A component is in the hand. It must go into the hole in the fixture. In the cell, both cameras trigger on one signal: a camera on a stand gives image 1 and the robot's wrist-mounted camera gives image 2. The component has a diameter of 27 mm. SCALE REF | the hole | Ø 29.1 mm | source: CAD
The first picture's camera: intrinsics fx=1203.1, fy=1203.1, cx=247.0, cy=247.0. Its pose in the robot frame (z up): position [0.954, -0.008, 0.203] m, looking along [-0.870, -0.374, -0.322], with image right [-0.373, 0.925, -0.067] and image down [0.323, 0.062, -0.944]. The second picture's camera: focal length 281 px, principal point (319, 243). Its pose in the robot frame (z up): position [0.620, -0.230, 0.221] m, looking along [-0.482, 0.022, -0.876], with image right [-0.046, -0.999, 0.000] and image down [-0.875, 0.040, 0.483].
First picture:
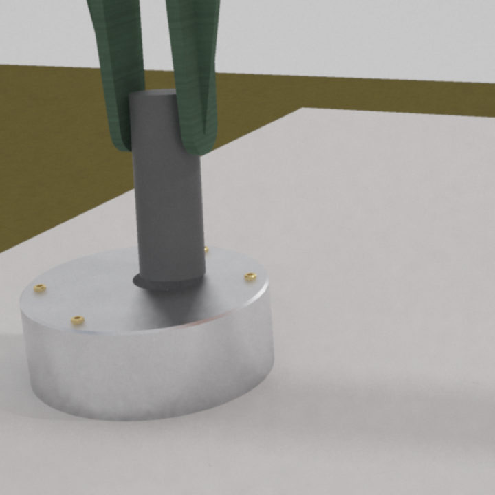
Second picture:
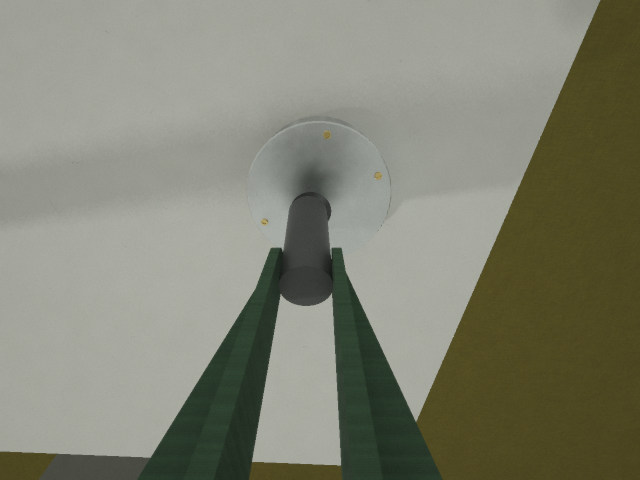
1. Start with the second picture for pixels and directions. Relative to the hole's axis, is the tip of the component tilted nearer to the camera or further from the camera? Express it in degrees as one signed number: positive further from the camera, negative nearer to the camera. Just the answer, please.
-6
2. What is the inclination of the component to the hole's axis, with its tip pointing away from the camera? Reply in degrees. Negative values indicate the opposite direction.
-6
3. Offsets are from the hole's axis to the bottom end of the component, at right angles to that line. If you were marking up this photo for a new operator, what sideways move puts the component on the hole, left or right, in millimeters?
Right, 2 mm
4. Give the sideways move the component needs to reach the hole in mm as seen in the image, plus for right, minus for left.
+2 mm
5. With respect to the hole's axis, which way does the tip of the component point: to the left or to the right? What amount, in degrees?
left, 2°
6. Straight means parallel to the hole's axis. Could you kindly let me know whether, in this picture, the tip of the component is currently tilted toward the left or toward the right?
The tip is tilted toward the left.
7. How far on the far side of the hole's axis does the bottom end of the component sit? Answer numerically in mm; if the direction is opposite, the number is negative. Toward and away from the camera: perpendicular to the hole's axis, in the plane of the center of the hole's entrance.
1
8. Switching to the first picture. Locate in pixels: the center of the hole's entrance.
(168, 277)
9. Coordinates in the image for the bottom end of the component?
(172, 273)
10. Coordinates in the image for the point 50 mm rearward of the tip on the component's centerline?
(166, 150)
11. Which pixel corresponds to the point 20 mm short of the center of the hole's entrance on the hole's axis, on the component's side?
(163, 230)
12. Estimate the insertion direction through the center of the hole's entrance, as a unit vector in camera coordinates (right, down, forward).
[0.07, 0.94, 0.32]
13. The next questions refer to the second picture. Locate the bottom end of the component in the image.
(307, 213)
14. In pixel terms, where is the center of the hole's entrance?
(310, 211)
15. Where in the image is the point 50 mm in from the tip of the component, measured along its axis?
(306, 257)
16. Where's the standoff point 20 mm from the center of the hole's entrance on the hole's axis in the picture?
(309, 223)
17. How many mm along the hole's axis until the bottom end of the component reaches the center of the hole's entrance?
2 mm
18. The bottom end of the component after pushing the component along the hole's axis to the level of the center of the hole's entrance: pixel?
(307, 212)
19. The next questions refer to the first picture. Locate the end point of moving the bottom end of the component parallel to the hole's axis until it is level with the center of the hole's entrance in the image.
(173, 277)
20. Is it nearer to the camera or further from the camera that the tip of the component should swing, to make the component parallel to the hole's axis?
further
